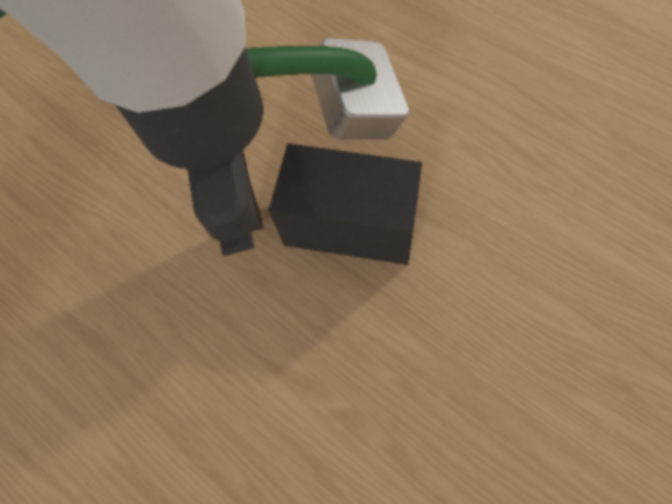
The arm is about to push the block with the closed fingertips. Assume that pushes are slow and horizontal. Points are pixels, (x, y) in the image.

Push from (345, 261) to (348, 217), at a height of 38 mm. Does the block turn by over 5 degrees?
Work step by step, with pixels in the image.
In the image, it goes mostly up.
The center of mass is at (349, 206). Projected to the push's height, it's at (349, 200).
The push's line passes through the center of mass.
Pushing up, through the center of mass, slides it with almost no turn.
Answer: No.
